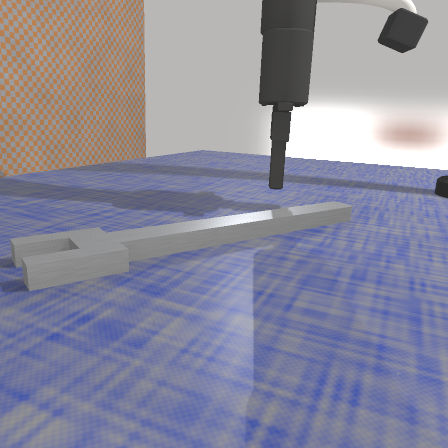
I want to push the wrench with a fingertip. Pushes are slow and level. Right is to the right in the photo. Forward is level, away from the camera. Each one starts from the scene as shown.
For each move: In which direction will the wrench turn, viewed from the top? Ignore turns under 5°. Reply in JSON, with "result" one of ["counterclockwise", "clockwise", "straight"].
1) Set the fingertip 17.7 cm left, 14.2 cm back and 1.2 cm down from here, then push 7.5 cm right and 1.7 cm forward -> {"result": "straight"}
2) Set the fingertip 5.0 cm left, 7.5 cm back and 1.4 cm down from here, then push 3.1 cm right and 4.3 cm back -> {"result": "clockwise"}
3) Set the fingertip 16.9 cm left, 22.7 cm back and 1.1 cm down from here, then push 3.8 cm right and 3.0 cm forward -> {"result": "straight"}
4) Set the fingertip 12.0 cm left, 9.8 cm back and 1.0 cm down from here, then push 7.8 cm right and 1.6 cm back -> {"result": "straight"}
